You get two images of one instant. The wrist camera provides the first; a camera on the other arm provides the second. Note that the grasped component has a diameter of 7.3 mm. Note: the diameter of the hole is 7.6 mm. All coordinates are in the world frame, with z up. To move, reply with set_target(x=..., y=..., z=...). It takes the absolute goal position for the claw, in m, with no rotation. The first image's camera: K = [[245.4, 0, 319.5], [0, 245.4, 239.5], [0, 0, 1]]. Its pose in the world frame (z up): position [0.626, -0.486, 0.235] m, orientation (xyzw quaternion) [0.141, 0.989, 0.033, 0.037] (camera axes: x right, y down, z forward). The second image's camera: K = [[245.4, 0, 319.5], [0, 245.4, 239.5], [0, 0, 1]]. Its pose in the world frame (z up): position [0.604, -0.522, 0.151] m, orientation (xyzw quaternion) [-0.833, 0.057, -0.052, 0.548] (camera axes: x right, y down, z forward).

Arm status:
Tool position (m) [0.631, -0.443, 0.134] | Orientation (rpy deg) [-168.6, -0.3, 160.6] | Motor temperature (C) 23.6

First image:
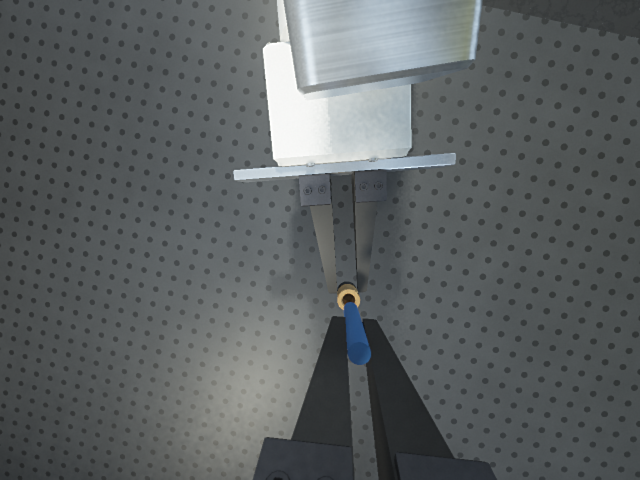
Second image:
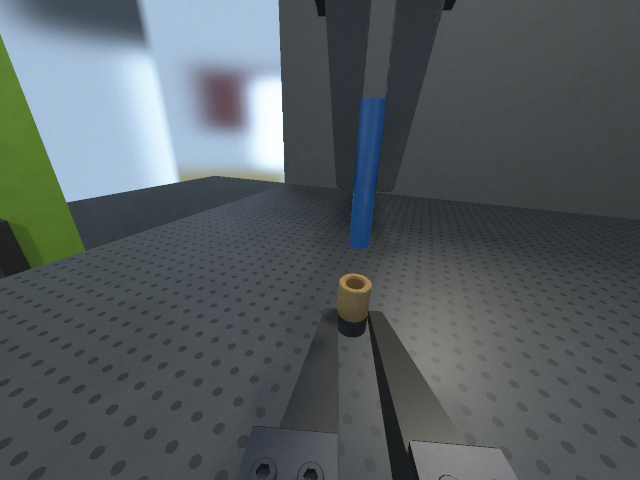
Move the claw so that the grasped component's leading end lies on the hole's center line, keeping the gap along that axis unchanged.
set_target(x=0.631, y=-0.443, z=0.134)
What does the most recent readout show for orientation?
[-168.6, -0.3, 160.6]
